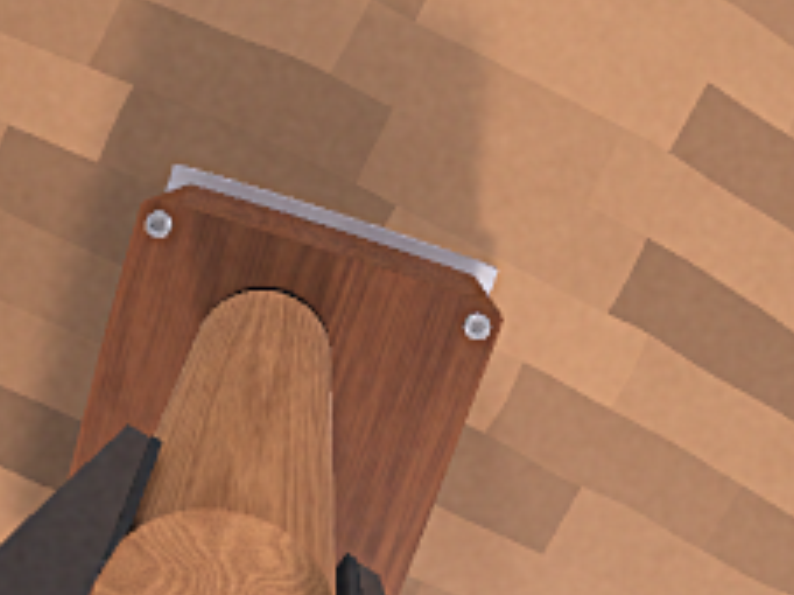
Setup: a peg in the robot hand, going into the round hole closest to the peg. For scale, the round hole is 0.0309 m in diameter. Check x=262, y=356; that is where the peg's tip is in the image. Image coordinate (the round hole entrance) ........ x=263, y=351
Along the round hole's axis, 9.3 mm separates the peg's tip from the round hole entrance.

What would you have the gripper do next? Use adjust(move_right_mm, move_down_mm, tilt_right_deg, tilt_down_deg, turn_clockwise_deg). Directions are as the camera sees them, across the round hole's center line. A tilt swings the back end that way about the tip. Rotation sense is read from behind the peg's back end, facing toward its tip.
adjust(-0.5, 0.8, -2, -4, 0)
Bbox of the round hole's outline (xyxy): [198, 286, 329, 415]
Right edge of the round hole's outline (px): x=330, y=350
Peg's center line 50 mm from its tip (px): x=247, y=434
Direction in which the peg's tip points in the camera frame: [-0.04, -0.45, 0.89]
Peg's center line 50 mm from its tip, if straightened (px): x=237, y=417
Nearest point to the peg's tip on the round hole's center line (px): x=260, y=360
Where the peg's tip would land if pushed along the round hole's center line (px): x=265, y=348
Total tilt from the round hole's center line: 4.2 degrees
